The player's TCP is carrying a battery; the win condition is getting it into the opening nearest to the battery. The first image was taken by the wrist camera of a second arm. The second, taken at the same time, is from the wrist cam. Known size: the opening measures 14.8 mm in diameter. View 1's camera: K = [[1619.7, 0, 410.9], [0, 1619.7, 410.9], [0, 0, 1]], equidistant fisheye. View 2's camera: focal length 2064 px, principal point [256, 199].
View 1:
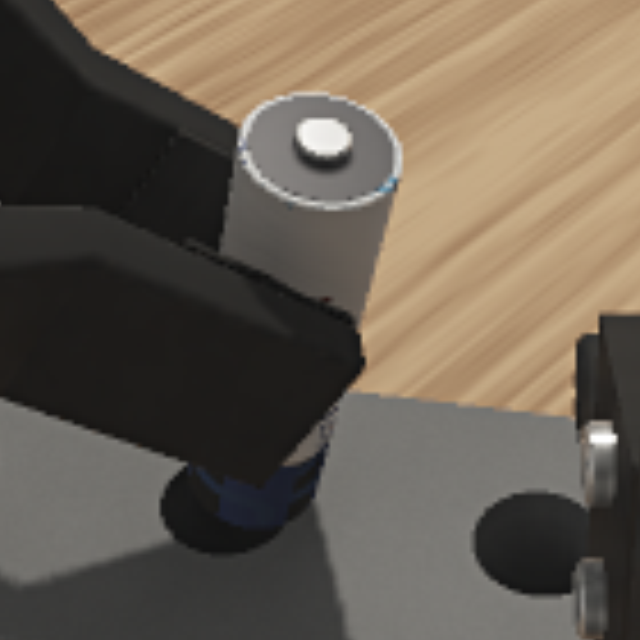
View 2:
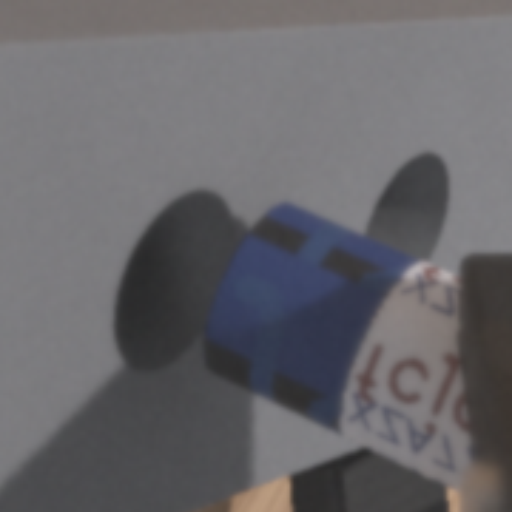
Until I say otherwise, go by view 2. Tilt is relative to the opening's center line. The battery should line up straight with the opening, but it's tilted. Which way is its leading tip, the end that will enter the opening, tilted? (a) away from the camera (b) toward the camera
b
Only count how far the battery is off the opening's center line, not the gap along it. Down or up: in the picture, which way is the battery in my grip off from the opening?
up
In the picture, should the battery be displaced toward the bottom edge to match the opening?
Yes
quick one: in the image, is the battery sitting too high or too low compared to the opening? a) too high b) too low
a
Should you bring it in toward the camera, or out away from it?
In toward the camera
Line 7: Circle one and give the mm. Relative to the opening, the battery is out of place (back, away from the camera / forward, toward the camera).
Back, away from the camera, 2.6 mm
